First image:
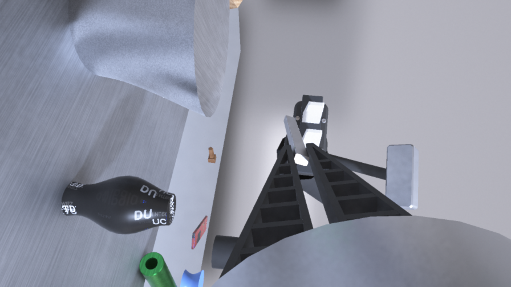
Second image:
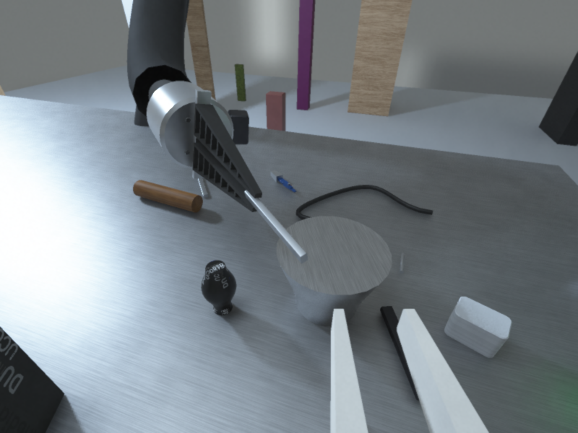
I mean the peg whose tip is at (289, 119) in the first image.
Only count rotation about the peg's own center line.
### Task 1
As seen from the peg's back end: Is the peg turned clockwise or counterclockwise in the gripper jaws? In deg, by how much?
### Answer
clockwise, 23°
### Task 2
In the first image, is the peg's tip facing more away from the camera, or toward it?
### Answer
away
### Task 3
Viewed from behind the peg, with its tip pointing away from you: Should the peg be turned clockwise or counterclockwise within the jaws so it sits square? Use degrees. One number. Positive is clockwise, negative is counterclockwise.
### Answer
-23
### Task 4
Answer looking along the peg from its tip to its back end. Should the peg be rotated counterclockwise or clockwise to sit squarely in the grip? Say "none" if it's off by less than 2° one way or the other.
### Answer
clockwise
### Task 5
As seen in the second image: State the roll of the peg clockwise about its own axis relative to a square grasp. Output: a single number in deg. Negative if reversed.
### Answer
-23
